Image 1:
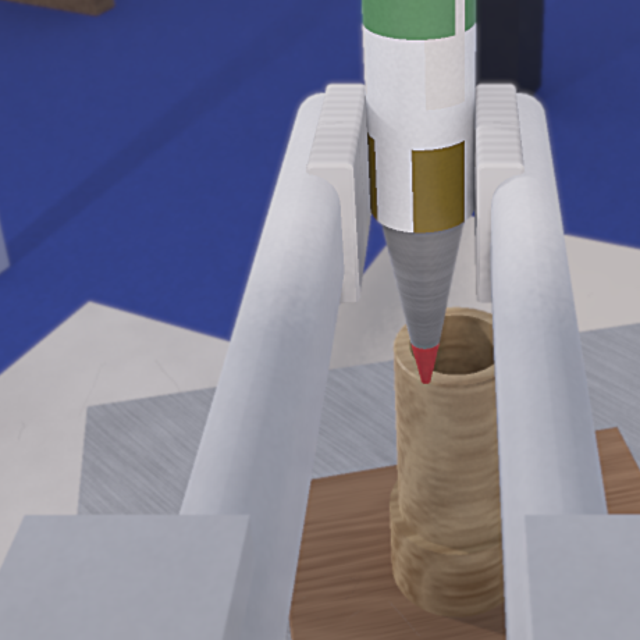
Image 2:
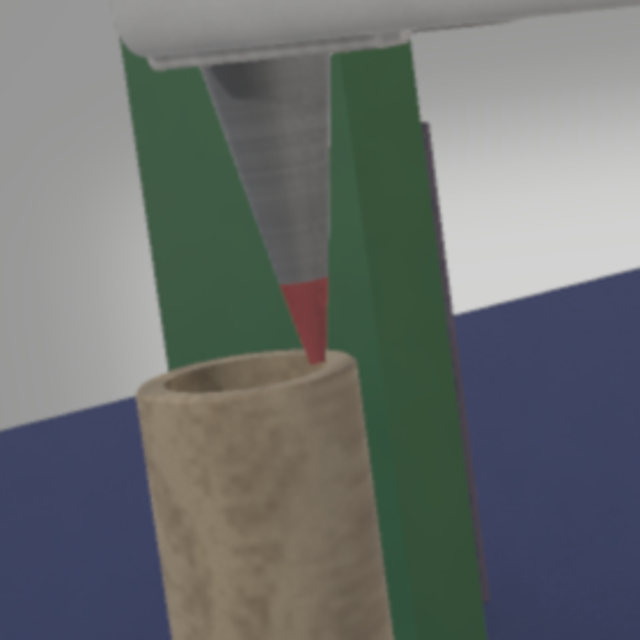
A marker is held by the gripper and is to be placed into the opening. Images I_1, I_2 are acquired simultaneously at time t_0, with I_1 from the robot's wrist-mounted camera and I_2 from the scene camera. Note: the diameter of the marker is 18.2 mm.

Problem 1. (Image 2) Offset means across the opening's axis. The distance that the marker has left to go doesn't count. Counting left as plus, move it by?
8.2 mm
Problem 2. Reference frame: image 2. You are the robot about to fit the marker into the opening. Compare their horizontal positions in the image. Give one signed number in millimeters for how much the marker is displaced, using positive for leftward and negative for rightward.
-8.2 mm
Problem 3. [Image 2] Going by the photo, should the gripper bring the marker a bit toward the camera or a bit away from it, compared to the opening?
A bit away from the camera, 13.0 mm.
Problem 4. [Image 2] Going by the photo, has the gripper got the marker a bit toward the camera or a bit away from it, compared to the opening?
A bit toward the camera, 13.0 mm.
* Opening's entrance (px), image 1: (457, 344)
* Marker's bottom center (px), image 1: (425, 381)
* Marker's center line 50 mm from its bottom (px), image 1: (421, 143)
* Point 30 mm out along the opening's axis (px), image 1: (456, 217)
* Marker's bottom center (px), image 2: (317, 362)
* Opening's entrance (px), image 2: (245, 373)
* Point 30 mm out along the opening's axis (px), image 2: (209, 117)
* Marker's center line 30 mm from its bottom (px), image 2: (272, 94)
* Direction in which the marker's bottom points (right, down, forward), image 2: [0.16, 0.98, 0.12]
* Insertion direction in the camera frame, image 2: [0.12, 0.98, 0.13]
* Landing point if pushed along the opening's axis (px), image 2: (320, 384)
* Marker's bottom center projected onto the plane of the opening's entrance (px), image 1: (426, 391)
